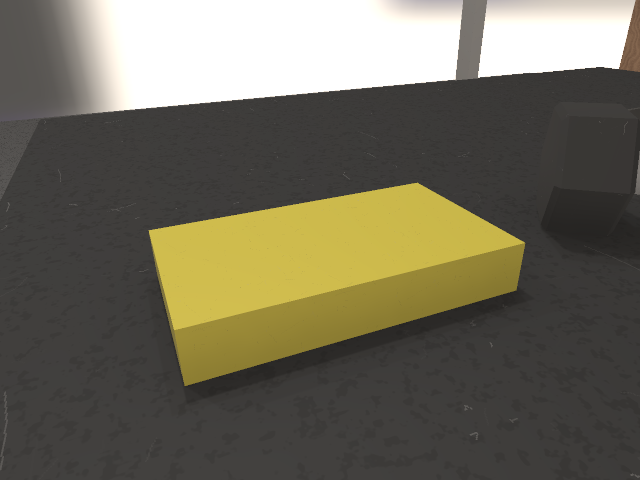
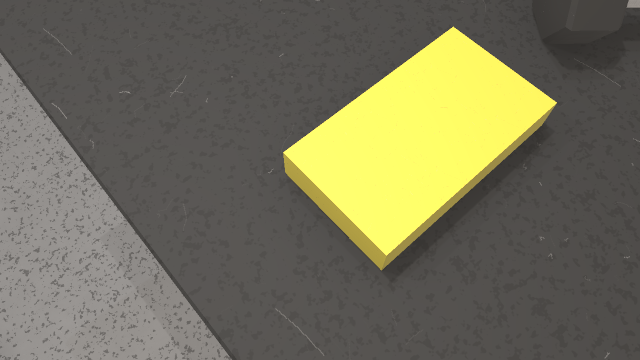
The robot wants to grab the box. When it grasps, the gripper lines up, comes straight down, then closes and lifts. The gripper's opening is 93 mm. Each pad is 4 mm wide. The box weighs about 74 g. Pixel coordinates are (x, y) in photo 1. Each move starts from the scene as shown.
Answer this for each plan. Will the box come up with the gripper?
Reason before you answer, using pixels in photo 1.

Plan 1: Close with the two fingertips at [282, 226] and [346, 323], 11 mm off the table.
Way in: clear.
The fingers overlap it by 13 mm from their tips.
Width at the pads: 83 mm
Once gripped, the pads press on it head-on.
Weight: about 74 g
Center of mass: [329, 259], 10 mm horizontally from the middle of where it's gripped
The pads can hold that.
Answer: Yes

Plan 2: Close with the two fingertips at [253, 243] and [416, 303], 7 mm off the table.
Way in: a finger hits the box at [427, 268].
Answer: No
